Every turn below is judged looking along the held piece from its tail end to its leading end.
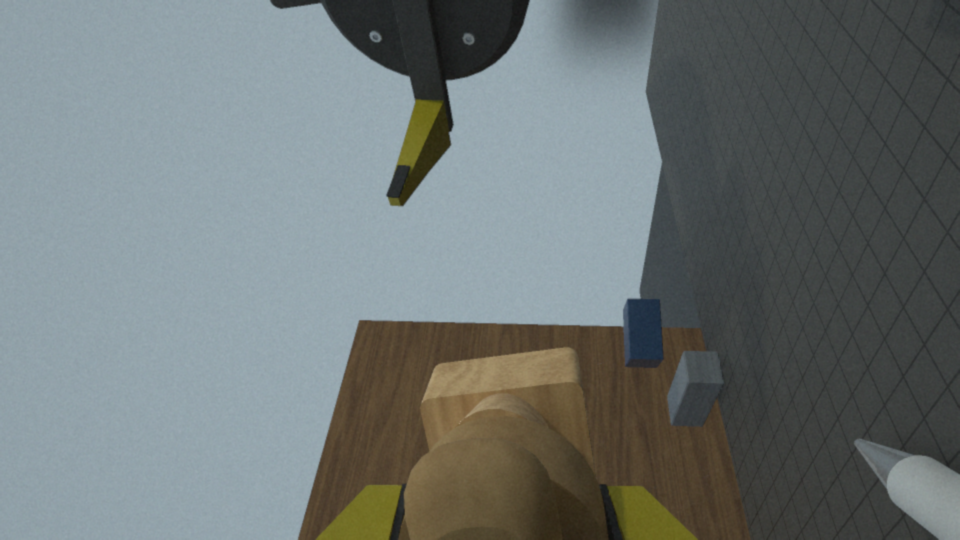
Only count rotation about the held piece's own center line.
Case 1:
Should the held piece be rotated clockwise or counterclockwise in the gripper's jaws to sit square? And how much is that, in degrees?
9.9 degrees clockwise

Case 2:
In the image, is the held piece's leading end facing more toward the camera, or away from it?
Away

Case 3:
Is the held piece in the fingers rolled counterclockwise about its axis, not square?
Yes
